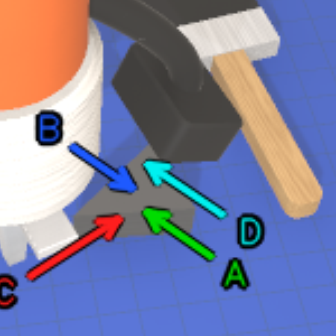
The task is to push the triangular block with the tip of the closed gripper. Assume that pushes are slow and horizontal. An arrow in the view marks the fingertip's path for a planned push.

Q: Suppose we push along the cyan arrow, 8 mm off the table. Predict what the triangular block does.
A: It slides, and turns counterclockwise by about 15° (seen from above).
